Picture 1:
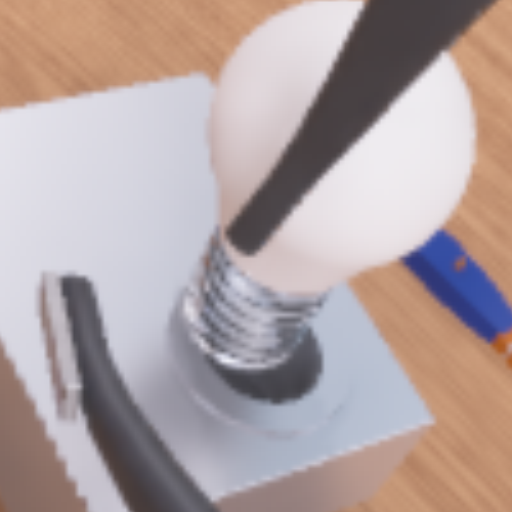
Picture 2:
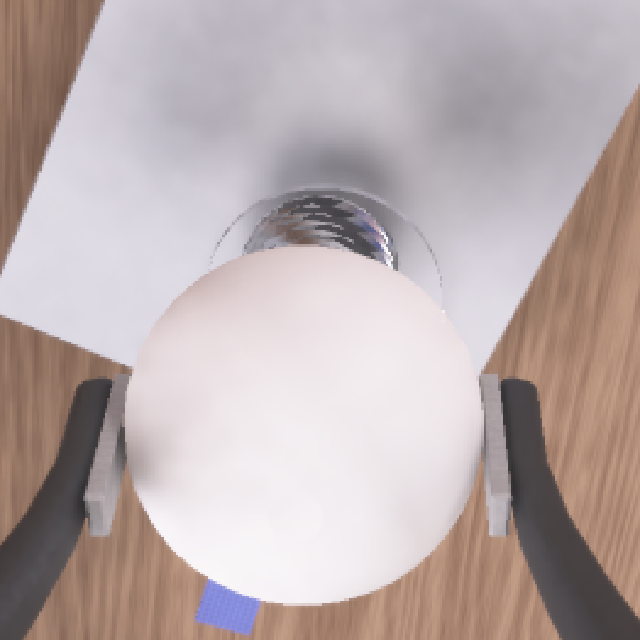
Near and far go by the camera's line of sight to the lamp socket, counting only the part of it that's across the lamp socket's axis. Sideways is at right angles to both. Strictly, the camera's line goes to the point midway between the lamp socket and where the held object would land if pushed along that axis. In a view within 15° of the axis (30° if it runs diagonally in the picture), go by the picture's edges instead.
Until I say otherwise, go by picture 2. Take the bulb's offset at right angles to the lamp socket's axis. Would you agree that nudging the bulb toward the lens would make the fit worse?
Yes
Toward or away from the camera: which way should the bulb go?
Away from the camera
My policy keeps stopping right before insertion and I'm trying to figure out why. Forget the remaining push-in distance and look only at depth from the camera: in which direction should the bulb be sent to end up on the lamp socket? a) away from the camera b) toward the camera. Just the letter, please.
a
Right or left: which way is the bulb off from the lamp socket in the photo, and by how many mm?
Left, 1.0 mm
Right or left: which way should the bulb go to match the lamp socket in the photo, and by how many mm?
Right, 1.0 mm
